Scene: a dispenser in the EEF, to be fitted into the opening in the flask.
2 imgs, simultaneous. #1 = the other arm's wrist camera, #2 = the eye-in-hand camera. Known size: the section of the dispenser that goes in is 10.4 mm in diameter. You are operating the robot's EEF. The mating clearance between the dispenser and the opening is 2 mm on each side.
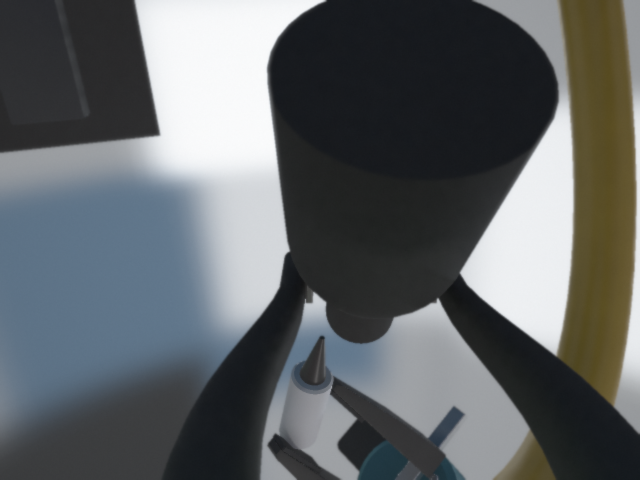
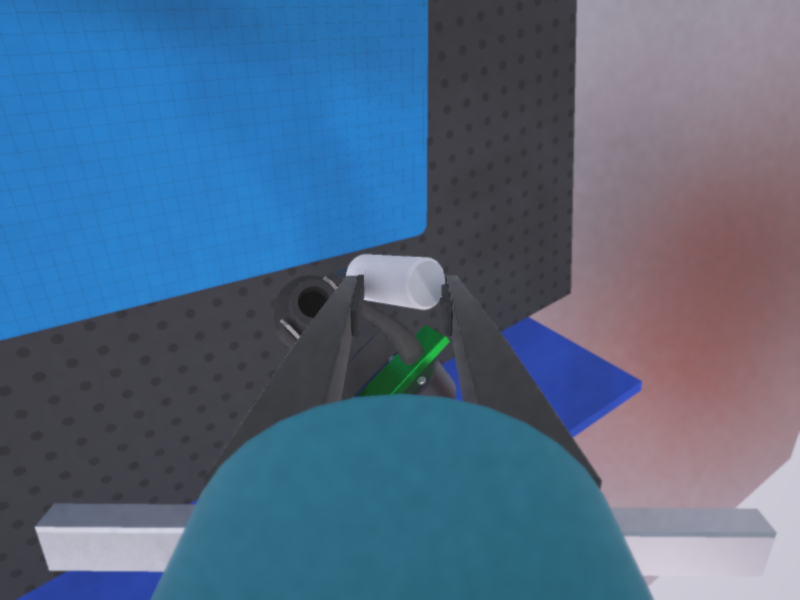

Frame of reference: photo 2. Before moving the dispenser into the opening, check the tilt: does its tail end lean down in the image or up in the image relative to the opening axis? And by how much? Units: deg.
11° down
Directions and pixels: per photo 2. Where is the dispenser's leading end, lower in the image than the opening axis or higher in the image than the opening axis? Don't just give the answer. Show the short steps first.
Tip at [336, 273], opening at [314, 301]
Gap along the axis ≈ 26.9 mm
Pushed straight in, it lands at [331, 283]
Its miss has a component of 18.9 px up in the image
Scale that way ≈ 2.21 px/mm
Offset = 18.9 / 2.21 = 8.6 mm
So: Higher
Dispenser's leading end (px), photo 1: [322, 337]
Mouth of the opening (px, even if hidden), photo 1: [359, 311]
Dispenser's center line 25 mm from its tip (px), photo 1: [310, 383]
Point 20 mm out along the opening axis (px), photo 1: [355, 332]
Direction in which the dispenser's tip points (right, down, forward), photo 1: [0.18, -0.84, -0.51]
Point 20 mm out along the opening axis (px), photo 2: [315, 296]
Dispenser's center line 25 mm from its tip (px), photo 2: [371, 277]
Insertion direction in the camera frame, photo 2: [-0.17, 0.11, 0.98]
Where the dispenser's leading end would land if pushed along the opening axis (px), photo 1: [322, 309]
